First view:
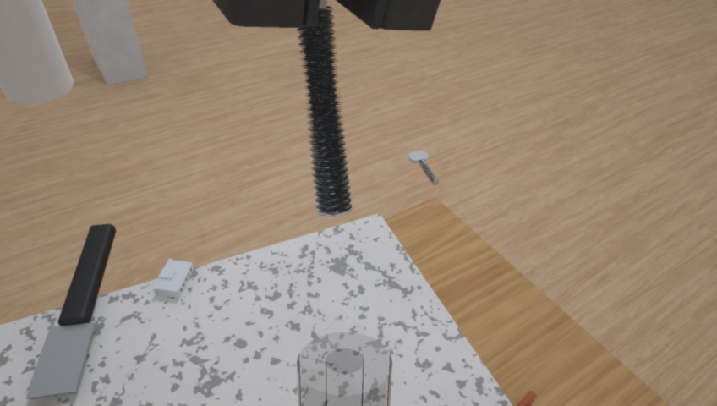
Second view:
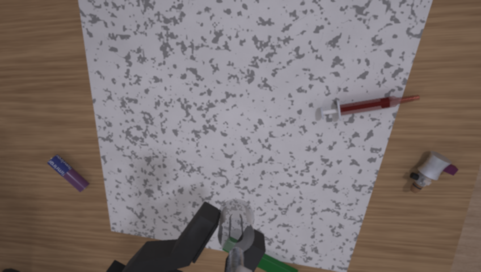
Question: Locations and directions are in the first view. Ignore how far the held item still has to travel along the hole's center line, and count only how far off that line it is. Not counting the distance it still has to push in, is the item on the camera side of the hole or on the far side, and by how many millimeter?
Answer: On the far side, 3.3 mm.

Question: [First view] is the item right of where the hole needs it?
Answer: no

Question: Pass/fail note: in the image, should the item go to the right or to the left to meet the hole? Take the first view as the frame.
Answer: To the right

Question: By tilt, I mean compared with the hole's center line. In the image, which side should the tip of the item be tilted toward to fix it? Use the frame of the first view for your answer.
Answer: Left

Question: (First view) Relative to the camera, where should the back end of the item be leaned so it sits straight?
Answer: Toward the camera

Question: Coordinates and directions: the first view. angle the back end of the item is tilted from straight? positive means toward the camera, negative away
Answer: -6°

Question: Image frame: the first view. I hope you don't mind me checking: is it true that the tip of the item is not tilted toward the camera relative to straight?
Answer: No
